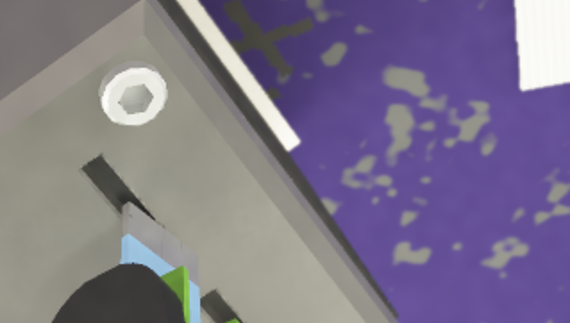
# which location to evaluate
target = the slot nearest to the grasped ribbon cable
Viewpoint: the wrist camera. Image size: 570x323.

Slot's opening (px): [122, 199]
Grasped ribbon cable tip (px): [160, 230]
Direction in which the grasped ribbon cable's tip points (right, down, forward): [0.00, -0.56, 0.83]
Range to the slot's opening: 11.3 cm
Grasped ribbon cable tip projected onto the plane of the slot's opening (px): [156, 221]
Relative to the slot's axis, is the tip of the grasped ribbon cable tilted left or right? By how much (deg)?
17 deg right
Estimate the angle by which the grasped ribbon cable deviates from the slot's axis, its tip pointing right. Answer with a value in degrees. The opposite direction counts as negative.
17
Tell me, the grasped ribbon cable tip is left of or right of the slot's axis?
Right
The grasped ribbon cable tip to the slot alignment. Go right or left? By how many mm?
2 mm left
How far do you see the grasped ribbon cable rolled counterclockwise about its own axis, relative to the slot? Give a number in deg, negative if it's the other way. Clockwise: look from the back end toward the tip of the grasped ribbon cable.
11
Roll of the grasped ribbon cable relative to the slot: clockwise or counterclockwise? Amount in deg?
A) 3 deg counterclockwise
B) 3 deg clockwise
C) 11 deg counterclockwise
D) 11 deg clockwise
C
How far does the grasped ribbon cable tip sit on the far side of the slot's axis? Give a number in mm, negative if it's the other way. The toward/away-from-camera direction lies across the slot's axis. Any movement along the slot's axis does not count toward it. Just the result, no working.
4
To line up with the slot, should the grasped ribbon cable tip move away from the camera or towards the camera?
Towards
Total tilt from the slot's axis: 17 deg
